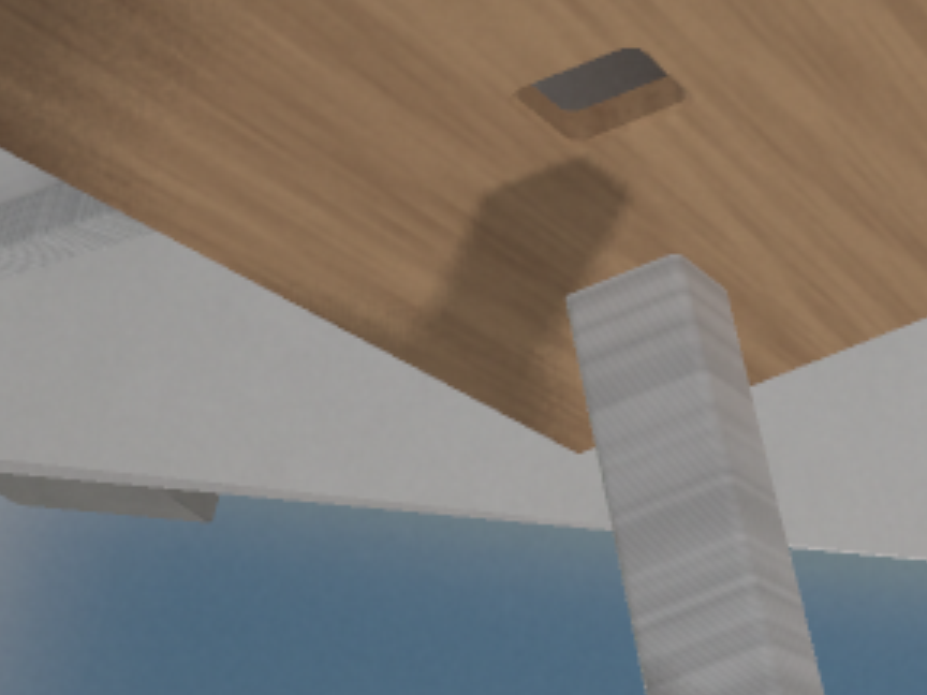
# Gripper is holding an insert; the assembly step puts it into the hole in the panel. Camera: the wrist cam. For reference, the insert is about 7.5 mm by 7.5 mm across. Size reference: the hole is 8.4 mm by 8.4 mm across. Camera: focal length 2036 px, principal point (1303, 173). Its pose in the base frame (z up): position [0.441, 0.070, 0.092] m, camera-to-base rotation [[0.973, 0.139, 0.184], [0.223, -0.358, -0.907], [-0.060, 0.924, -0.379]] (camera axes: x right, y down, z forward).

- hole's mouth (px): (604, 100)
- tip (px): (647, 295)
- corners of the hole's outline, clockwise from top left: (509, 96), (634, 47), (693, 103), (575, 150)
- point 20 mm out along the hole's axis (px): (665, 379)
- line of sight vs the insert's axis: 63.3°
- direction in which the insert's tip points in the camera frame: [-0.33, -0.85, 0.42]
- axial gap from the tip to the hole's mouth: 14.1 mm
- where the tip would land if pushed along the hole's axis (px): (605, 102)
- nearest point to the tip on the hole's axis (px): (646, 293)

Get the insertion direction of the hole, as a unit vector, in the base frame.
[-0.36, -0.15, -0.92]

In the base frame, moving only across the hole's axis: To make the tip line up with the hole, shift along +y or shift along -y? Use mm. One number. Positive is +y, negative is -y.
0.2

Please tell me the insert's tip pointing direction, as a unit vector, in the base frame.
[-0.36, -0.15, -0.92]

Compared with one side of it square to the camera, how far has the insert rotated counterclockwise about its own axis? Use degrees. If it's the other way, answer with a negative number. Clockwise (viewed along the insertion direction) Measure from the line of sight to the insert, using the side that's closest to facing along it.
20.8
